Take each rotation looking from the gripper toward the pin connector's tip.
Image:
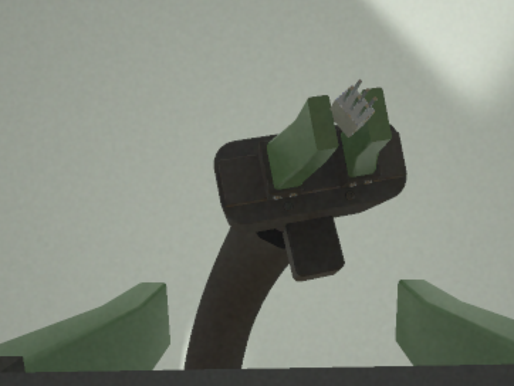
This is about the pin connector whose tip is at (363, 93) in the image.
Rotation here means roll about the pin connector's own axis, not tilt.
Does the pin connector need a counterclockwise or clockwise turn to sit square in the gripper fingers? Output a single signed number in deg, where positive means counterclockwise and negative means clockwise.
31

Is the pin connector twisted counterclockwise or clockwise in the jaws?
clockwise
